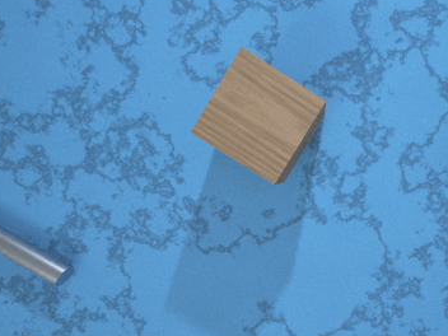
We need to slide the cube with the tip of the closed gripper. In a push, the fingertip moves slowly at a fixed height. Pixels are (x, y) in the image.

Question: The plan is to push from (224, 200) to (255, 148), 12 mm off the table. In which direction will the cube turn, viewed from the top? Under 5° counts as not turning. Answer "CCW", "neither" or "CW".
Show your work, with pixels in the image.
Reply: In the image, it goes mostly up.
The center of mass is at (265, 123). Projected to the push's height, it's at (268, 126).
The push's line passes through the center of mass.
Pushing up, through the center of mass, slides it with almost no turn.
Answer: neither
